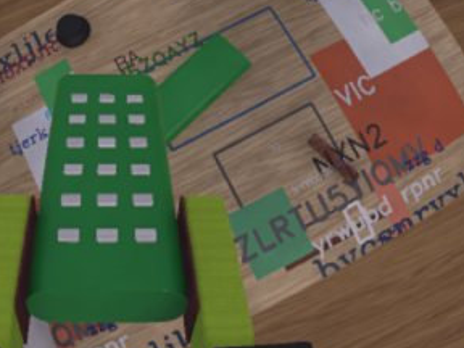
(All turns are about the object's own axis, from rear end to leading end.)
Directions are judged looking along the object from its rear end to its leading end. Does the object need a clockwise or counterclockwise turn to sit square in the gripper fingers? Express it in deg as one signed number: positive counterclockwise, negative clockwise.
0.0
